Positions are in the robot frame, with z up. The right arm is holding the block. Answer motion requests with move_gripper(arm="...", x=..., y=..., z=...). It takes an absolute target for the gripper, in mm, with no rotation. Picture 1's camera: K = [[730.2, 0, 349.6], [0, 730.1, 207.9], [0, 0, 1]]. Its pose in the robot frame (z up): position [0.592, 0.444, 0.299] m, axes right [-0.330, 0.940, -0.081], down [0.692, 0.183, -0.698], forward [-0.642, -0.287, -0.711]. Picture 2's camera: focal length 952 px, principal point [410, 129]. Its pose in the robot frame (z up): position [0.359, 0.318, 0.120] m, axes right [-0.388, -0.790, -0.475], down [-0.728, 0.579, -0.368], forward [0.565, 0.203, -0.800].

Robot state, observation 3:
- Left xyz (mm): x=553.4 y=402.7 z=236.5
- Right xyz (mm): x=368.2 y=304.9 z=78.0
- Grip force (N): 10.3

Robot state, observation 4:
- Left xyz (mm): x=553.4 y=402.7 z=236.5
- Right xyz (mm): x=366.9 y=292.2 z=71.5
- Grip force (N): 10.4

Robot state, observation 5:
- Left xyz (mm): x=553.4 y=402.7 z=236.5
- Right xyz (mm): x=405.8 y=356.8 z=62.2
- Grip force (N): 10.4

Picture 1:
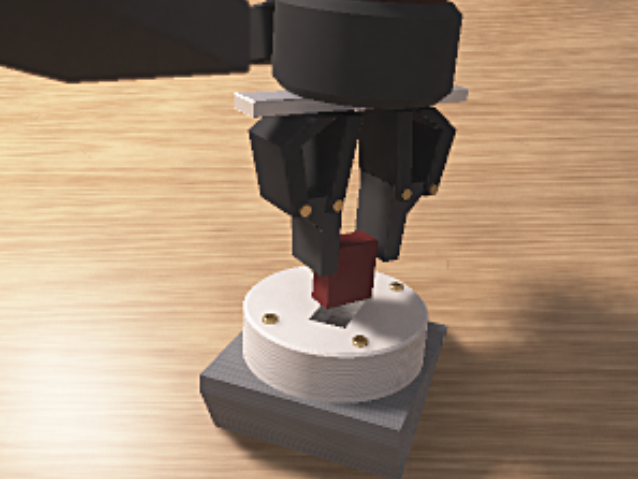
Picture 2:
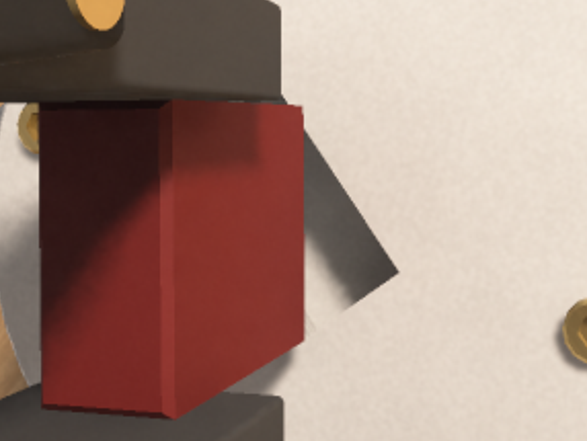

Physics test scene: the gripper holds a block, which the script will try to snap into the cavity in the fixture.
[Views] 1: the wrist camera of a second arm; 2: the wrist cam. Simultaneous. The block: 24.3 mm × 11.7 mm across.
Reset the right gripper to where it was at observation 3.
move_gripper(arm="right", x=368.2, y=304.9, z=78.0)

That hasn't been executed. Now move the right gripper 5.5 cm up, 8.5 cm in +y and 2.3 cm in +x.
move_gripper(arm="right", x=428.8, y=441.8, z=117.2)
